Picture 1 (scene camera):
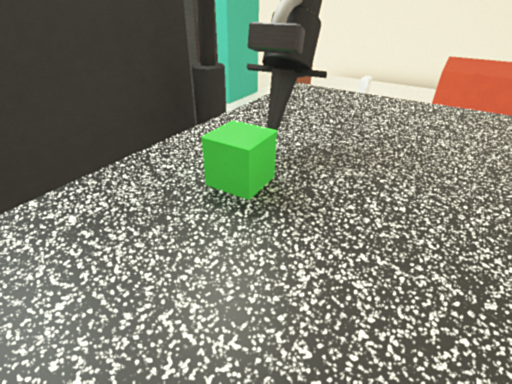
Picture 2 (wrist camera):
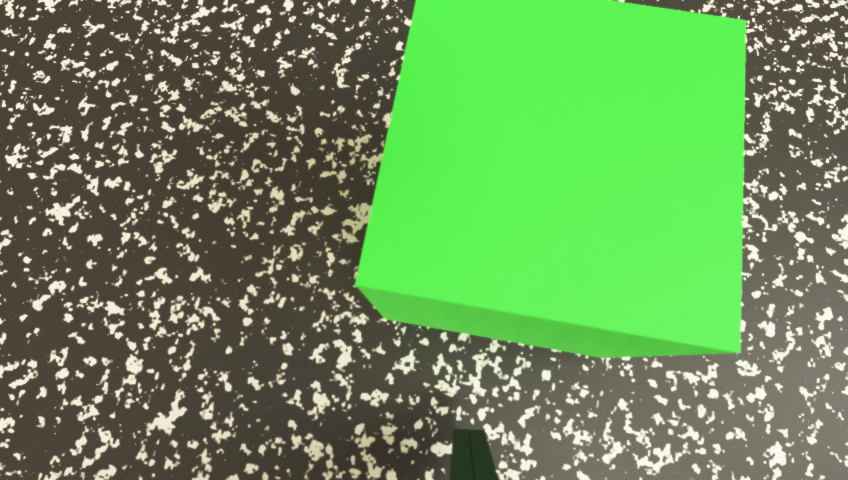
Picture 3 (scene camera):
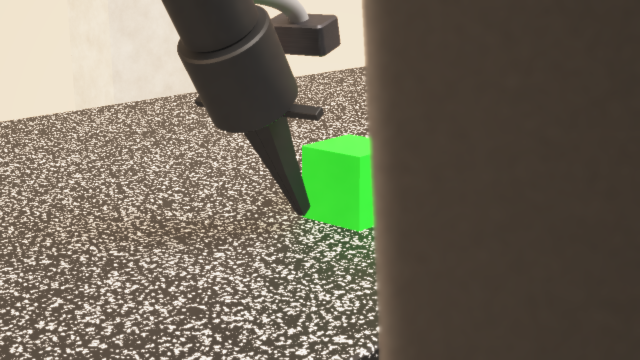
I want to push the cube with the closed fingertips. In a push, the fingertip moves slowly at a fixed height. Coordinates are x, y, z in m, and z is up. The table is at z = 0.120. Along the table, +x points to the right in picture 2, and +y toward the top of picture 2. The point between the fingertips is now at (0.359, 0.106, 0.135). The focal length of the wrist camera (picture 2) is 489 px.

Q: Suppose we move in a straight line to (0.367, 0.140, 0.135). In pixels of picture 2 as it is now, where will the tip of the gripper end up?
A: (497, 289)

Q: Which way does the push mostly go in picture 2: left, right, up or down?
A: up

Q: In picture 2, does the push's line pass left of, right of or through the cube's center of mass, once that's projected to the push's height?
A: Through it

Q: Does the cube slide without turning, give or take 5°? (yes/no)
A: yes
